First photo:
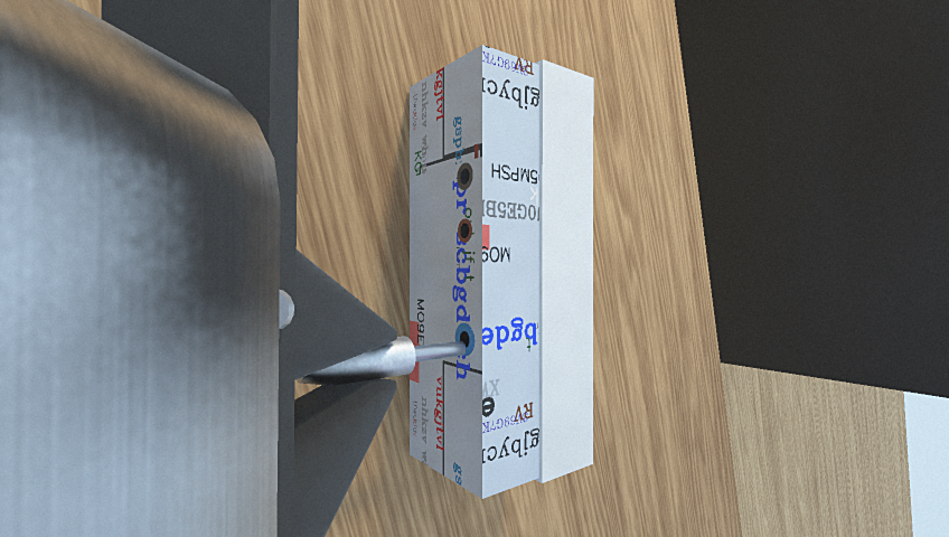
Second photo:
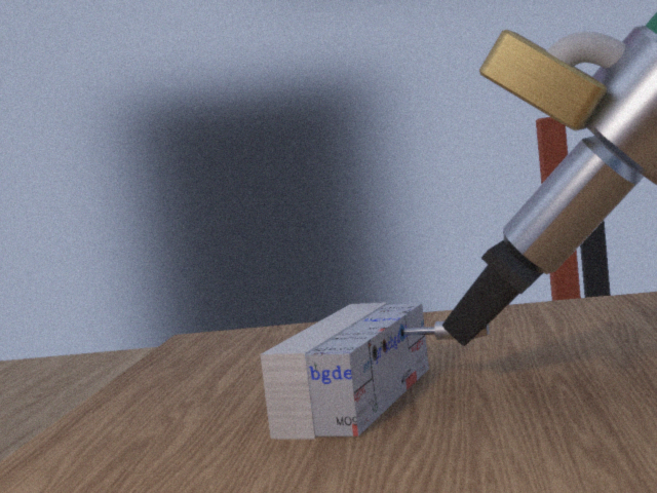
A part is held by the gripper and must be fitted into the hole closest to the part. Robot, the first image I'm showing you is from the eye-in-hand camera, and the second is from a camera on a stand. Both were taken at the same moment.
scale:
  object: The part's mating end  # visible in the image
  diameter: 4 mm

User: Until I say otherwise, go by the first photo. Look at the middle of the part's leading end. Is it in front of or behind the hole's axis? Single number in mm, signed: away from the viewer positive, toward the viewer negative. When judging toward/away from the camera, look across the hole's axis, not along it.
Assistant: 0.6
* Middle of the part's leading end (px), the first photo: [463, 347]
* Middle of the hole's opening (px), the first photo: [464, 339]
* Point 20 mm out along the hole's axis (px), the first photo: [400, 346]
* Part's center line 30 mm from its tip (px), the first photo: [361, 360]
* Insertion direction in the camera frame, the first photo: [0.79, 0.00, 0.61]
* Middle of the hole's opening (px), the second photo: [402, 332]
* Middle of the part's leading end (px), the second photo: [404, 331]
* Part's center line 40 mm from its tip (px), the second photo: [478, 329]
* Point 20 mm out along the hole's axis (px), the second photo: [438, 331]
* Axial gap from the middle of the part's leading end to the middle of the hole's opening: 0.4 mm
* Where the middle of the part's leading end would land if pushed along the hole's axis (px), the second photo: [403, 331]
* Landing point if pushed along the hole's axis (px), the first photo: [464, 347]
